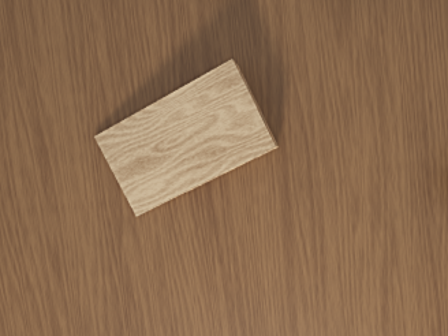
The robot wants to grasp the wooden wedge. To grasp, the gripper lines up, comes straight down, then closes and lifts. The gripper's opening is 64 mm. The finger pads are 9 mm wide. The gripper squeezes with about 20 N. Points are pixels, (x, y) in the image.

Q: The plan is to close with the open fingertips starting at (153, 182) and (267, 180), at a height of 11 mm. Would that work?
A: No.
